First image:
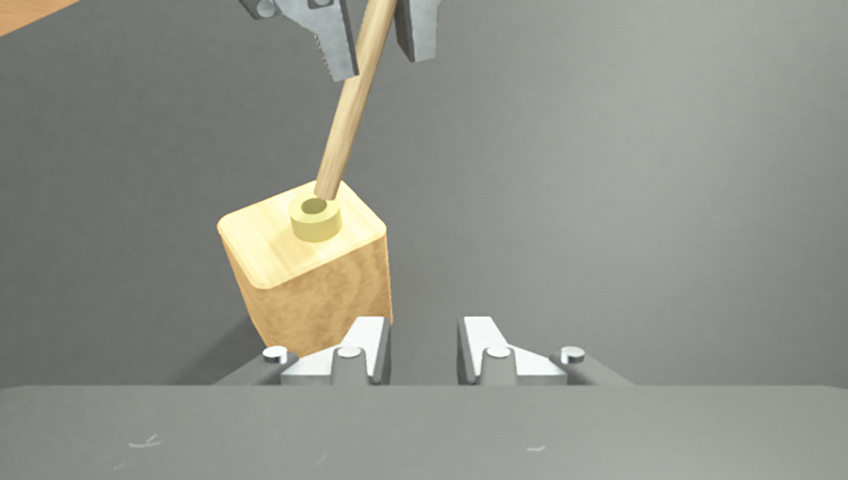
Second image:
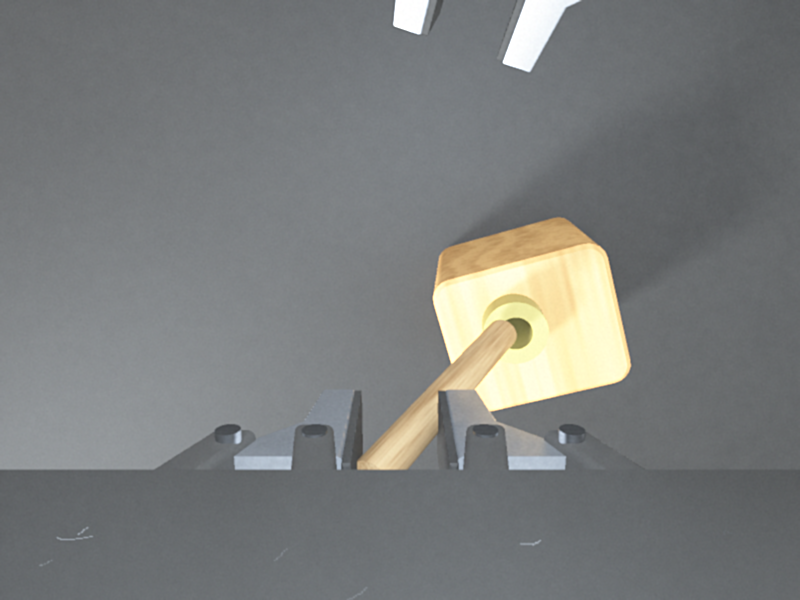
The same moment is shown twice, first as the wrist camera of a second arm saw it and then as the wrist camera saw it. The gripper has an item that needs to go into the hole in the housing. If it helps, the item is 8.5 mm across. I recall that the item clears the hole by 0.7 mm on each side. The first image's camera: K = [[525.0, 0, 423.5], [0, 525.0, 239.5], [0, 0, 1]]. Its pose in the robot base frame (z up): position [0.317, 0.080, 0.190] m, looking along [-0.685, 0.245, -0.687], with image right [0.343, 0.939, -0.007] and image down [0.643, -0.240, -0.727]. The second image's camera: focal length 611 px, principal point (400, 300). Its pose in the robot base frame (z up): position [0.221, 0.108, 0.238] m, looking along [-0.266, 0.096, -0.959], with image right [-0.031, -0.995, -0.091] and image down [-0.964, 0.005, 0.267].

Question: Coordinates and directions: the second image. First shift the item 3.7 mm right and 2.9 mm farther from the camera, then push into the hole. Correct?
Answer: No. Tilt the item's rear end 26 degrees right, pivoting on its tip. Then make that move, and slide it straight in.
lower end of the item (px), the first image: (324, 194)
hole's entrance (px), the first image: (313, 205)
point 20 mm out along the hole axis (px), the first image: (305, 160)
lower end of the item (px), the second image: (502, 333)
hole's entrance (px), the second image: (515, 333)
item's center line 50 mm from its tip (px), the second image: (419, 425)
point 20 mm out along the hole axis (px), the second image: (522, 358)
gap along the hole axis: 5.3 mm
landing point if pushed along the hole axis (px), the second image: (500, 327)
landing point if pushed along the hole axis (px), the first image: (326, 206)

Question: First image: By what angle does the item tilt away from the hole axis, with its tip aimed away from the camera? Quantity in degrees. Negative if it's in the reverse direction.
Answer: -10

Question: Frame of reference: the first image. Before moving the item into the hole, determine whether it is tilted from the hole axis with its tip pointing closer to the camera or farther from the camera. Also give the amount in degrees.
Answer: closer, 10 degrees
